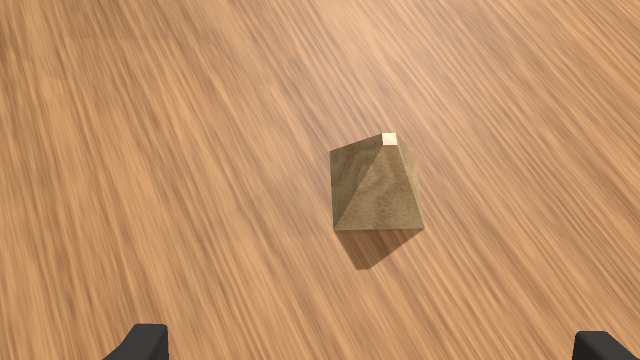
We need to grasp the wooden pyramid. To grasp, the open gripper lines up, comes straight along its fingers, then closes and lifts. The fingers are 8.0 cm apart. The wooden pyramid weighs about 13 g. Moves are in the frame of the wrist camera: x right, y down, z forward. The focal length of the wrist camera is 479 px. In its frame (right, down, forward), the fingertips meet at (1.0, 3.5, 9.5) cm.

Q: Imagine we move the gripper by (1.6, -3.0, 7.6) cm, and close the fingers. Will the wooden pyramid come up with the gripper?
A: No

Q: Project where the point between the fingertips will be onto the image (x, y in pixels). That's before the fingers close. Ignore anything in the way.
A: (393, 192)

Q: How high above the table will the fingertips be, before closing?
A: 3.2 cm
